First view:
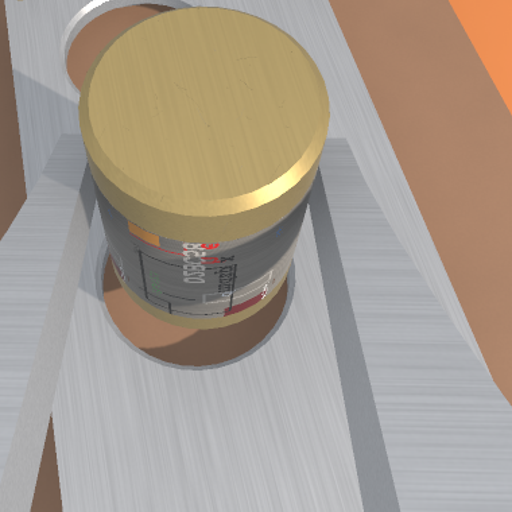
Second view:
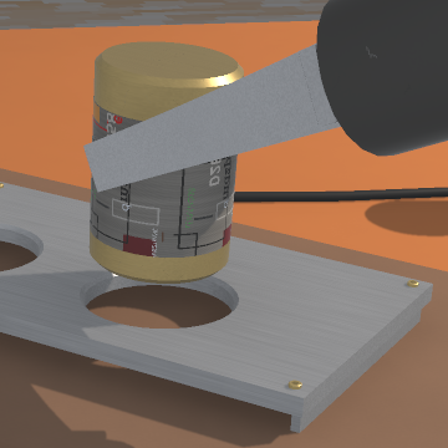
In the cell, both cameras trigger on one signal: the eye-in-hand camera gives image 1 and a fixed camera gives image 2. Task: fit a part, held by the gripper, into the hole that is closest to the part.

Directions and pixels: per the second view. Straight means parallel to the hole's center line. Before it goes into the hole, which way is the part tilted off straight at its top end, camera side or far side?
Camera side
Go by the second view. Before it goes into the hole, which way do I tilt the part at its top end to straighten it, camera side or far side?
Far side
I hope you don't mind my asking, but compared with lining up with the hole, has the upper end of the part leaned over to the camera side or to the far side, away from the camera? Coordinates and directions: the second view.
Camera side
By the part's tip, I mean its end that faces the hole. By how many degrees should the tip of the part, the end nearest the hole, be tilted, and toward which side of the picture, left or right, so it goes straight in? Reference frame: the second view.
2° to the right
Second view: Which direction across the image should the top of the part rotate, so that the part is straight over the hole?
Left
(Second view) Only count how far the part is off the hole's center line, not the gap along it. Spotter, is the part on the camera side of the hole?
No
